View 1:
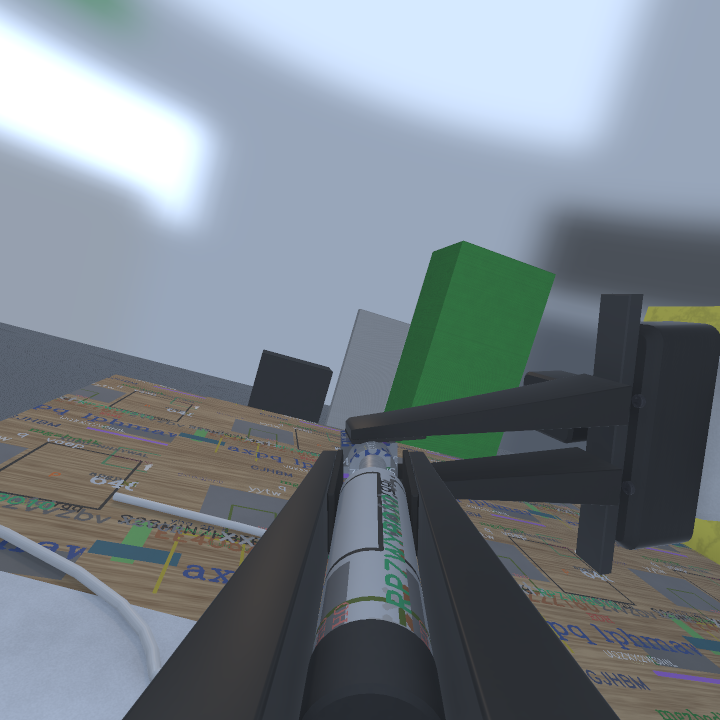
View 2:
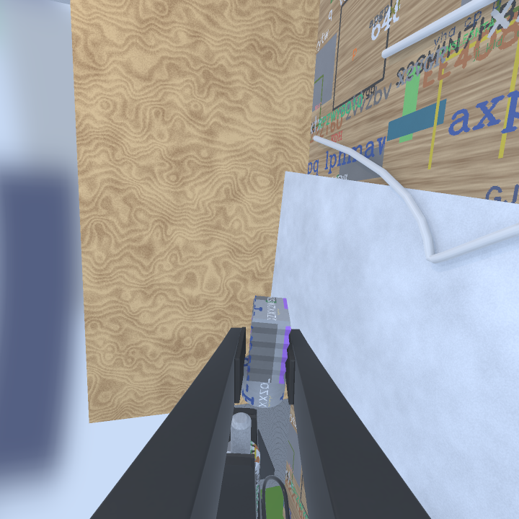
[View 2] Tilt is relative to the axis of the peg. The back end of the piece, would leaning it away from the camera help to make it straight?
No
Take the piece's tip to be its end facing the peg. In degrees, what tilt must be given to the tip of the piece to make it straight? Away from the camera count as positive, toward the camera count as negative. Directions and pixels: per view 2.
+5.4°
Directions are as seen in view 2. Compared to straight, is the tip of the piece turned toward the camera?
Yes
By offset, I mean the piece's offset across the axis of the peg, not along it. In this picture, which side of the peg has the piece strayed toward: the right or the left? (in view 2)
It has strayed toward the right.
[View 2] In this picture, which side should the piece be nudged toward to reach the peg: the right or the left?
It should be nudged toward the left.
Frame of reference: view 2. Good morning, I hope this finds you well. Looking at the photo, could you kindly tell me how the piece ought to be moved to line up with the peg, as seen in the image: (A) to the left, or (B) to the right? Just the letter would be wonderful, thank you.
A
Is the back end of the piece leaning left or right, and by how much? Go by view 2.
Right, 3.1°
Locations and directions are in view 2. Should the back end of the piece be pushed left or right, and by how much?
Left, 3.1°
